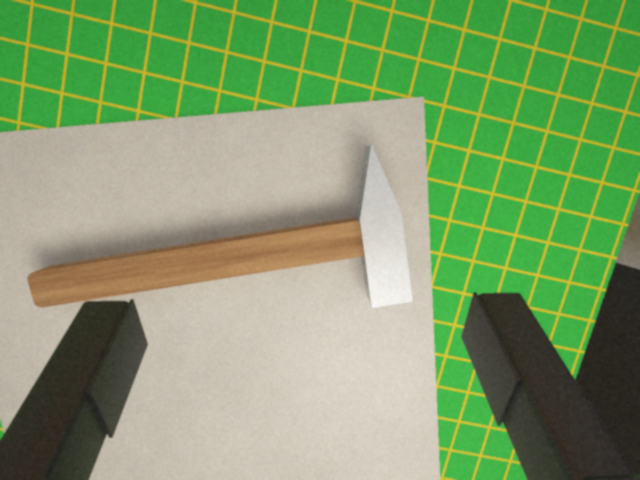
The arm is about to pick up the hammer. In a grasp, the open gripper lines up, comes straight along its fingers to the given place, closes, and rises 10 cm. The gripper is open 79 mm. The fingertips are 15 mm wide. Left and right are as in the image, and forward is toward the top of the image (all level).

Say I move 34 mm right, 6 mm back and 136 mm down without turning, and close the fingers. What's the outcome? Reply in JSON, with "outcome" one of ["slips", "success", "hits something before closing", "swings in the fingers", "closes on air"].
{"outcome": "hits something before closing"}
